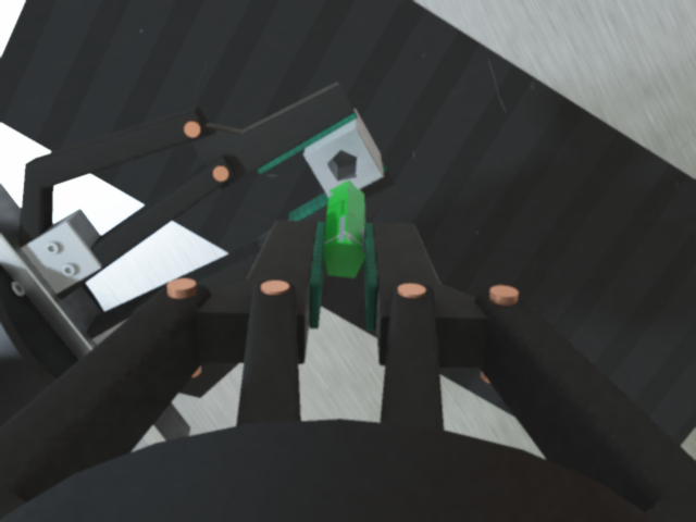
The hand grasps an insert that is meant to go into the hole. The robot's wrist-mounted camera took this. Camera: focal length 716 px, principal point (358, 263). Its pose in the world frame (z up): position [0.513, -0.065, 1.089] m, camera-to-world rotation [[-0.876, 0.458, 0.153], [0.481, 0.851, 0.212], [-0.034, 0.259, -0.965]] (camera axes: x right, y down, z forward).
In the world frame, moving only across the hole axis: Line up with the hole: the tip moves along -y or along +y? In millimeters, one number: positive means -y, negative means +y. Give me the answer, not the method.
1.8

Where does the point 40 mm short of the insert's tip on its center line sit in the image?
(343, 255)

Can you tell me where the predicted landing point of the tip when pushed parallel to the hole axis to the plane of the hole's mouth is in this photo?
(346, 171)

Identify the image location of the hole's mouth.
(343, 166)

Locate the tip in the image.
(346, 197)

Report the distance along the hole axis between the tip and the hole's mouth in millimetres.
Hard to tell from nearly end-on: roughly 20 to 42 mm. A look from the side would help.

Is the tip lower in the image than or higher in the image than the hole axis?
lower

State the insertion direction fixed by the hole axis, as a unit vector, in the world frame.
[-0.02, -0.13, -0.99]

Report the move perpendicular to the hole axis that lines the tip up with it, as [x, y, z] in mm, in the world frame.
[-0.1, -1.8, 0.2]

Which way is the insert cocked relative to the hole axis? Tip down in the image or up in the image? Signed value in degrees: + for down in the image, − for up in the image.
-0.2

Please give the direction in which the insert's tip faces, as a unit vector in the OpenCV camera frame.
[0.00, -0.38, 0.92]

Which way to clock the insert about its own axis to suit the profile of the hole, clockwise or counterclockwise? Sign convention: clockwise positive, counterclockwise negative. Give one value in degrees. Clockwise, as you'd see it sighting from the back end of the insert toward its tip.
-18.0

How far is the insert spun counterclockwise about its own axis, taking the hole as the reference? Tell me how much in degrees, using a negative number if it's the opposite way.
-18.0
